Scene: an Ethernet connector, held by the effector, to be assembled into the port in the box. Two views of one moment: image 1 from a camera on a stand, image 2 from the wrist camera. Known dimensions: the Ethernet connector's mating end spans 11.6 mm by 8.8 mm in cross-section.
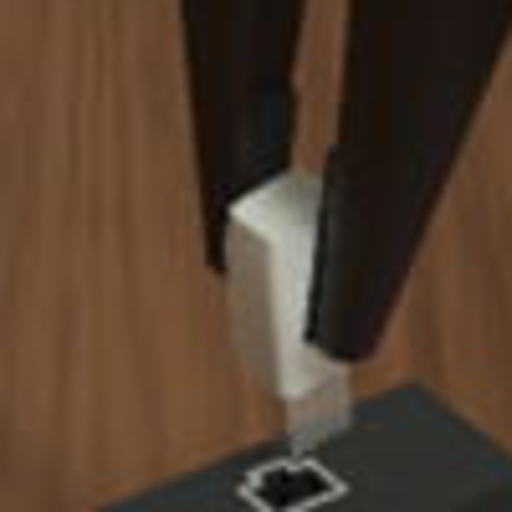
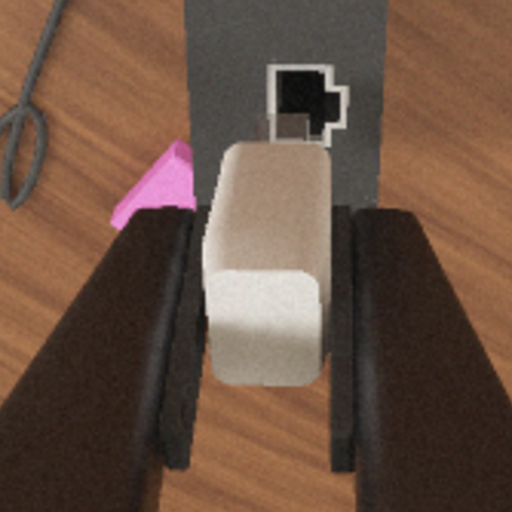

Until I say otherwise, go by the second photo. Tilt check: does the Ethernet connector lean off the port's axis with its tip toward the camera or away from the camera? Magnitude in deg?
away, 12°

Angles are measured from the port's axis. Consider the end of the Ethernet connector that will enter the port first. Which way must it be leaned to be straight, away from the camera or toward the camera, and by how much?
Toward the camera, 12°

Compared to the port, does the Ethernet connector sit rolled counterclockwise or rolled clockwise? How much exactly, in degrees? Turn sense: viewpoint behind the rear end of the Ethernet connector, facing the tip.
counterclockwise, 2°
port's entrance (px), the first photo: (292, 489)
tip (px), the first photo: (307, 432)
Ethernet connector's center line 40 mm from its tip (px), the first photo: (289, 226)
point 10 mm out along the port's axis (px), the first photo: (299, 436)
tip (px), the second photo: (284, 151)
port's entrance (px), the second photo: (300, 106)
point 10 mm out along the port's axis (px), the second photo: (297, 145)
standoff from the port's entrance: 11.8 mm
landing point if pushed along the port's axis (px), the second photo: (288, 105)
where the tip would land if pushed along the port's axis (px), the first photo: (300, 496)
